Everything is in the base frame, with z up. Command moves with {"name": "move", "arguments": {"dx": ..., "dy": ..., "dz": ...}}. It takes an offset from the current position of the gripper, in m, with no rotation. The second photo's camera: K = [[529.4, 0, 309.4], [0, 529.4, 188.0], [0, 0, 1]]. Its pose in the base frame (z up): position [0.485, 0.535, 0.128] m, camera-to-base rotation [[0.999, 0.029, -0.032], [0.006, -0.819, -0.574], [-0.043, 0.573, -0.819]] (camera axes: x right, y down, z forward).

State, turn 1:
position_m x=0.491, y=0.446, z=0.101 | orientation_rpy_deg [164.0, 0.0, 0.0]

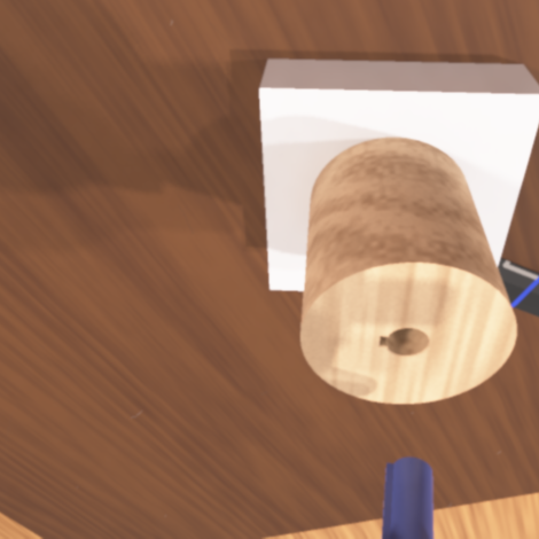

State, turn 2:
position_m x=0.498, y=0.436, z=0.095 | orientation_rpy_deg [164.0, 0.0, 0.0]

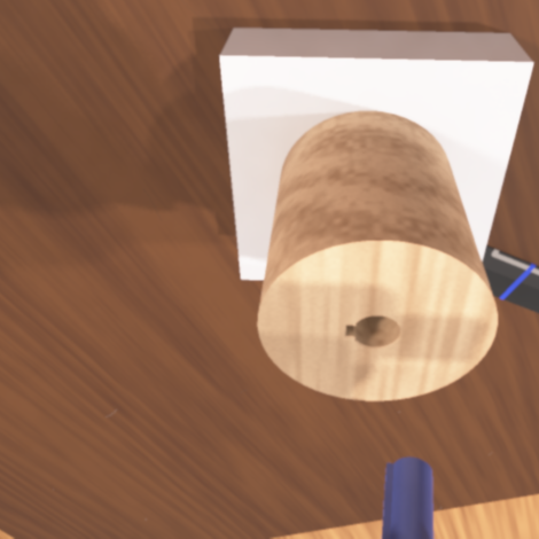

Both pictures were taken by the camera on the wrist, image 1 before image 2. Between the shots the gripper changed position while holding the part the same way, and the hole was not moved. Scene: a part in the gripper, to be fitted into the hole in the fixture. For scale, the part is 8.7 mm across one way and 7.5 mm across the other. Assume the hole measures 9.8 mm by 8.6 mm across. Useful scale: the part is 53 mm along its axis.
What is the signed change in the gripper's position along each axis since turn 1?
x=0.007, y=-0.010, z=-0.006
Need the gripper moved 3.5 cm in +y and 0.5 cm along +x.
{"name": "move", "arguments": {"dx": 0.005, "dy": 0.035, "dz": 0.000}}
